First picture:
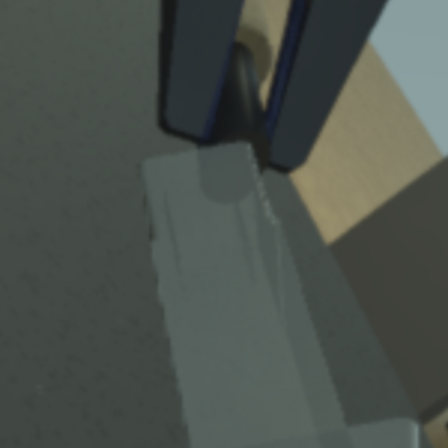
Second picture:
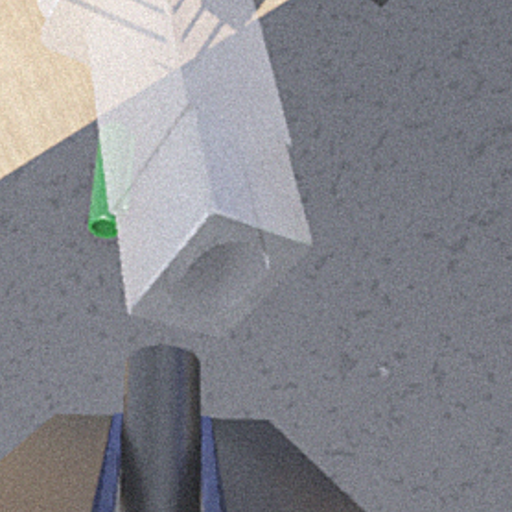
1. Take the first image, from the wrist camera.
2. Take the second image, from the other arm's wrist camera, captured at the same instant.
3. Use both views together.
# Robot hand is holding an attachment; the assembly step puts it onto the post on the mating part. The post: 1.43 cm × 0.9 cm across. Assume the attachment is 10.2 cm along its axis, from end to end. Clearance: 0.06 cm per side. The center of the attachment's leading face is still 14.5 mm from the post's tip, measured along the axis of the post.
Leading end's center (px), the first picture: [199, 205]
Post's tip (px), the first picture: [235, 168]
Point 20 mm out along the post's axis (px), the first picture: [245, 240]
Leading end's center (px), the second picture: [218, 281]
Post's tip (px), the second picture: [162, 377]
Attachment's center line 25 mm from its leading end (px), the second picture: [192, 146]
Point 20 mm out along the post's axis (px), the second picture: [165, 247]
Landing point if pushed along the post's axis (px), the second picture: [219, 378]
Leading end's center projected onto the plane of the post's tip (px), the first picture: [195, 154]

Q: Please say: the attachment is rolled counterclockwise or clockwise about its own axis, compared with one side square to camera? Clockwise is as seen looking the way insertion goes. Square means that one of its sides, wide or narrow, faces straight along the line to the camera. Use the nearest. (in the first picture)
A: Clockwise

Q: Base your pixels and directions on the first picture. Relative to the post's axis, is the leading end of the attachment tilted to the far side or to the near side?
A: Near side

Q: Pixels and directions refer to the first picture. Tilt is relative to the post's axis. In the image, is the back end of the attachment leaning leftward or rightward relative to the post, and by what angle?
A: Rightward, 6°

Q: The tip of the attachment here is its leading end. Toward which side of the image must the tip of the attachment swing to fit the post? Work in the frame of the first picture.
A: Right

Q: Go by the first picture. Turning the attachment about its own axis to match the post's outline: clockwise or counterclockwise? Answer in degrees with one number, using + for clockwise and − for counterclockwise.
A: 29

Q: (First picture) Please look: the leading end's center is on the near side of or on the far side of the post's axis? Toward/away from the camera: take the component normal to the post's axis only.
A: Near side

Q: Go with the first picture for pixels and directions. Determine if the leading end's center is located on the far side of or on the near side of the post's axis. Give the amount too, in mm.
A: Near side, 3.6 mm
